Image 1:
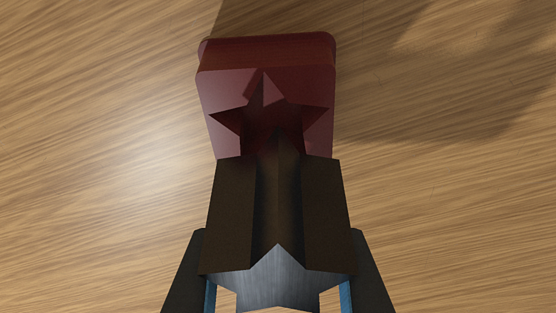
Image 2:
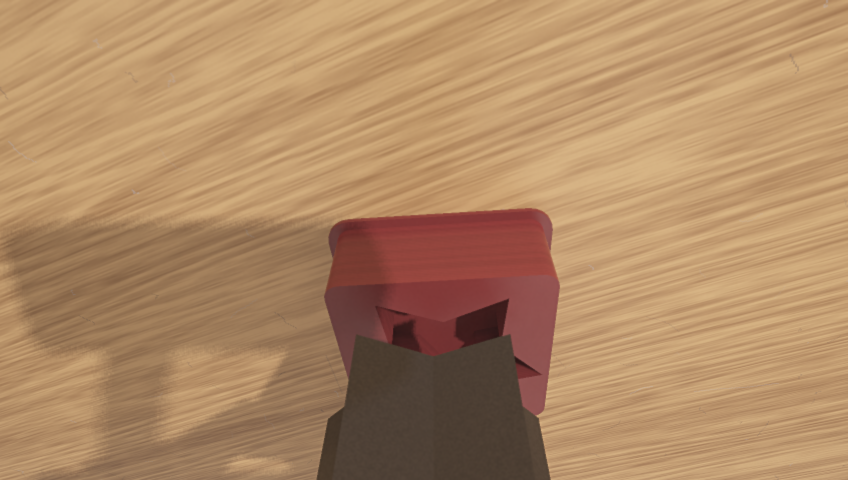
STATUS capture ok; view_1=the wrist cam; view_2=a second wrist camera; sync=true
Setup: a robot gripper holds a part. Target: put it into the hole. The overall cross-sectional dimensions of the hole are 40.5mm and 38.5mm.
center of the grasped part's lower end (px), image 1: (278, 172)
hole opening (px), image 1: (270, 126)
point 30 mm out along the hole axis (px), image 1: (267, 193)
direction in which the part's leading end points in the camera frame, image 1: [0.00, -0.70, 0.71]
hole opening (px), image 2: (446, 360)
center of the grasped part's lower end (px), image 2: (433, 397)
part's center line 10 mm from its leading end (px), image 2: (433, 452)
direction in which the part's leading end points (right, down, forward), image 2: [0.00, -0.61, 0.79]
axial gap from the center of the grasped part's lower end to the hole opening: 14 mm
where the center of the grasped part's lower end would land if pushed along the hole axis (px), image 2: (433, 335)
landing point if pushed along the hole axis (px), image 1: (278, 144)
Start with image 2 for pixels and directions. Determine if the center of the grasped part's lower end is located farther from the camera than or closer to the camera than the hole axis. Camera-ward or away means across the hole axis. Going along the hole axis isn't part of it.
closer
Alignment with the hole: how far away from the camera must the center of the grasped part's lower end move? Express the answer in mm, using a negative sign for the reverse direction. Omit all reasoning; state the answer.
8
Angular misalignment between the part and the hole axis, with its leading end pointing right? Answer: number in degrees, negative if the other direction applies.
0
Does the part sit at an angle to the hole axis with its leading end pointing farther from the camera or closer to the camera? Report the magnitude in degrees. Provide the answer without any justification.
1 degree farther
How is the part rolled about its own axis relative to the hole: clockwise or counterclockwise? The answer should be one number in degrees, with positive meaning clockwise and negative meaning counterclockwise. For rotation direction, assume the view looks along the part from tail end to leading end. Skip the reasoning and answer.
4
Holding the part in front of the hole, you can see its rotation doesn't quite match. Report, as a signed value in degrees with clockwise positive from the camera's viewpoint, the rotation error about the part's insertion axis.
+4 degrees
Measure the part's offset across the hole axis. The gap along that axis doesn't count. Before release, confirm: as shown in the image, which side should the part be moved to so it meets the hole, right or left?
Right
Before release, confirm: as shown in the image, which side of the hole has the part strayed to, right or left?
Left
